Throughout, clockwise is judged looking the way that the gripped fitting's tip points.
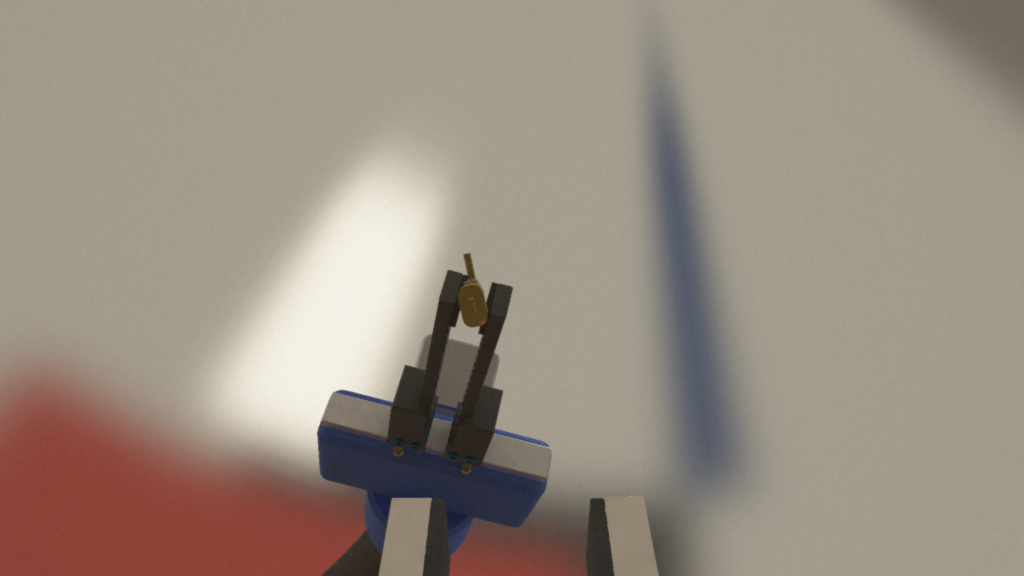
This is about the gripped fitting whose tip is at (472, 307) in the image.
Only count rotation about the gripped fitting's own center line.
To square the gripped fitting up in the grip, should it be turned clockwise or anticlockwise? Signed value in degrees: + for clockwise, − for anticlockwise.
-27

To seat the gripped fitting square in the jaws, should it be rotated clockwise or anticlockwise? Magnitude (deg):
27° anticlockwise
